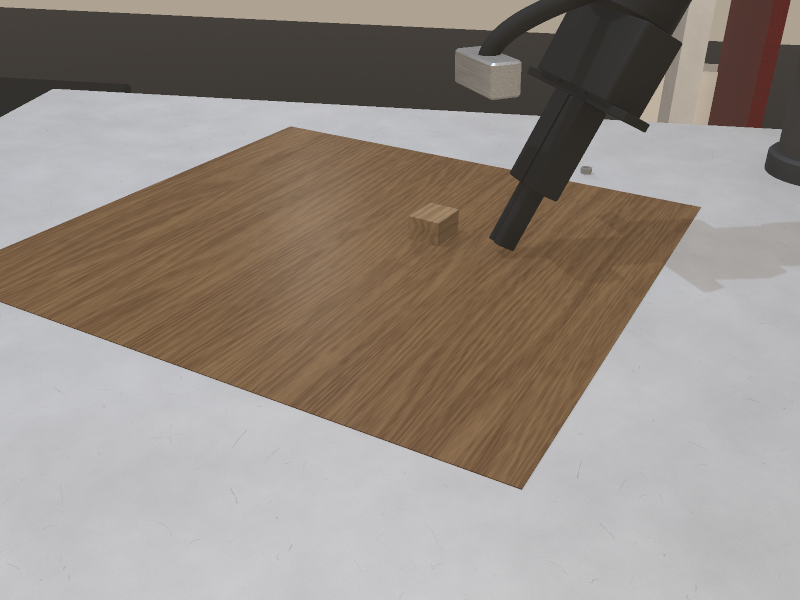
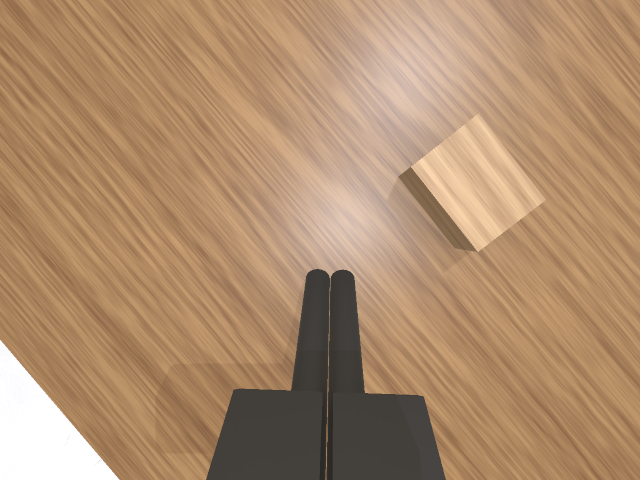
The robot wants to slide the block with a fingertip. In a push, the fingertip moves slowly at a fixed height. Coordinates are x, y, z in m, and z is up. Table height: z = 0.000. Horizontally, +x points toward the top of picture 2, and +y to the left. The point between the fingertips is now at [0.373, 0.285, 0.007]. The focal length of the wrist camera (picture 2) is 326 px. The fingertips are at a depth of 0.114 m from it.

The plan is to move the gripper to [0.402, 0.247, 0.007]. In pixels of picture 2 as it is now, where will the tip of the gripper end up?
[443, 204]

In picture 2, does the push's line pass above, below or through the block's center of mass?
Through it

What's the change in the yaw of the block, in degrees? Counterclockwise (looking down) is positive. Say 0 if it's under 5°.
0
